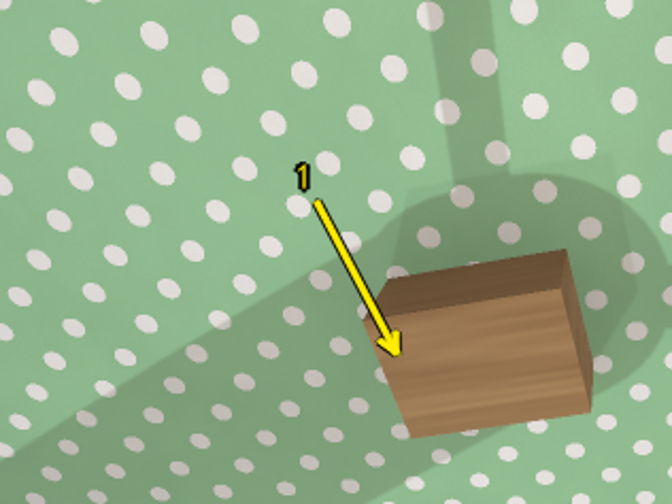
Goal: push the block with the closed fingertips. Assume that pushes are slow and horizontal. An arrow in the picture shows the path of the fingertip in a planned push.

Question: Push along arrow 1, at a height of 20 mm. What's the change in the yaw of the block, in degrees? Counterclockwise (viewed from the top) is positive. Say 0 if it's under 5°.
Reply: 28
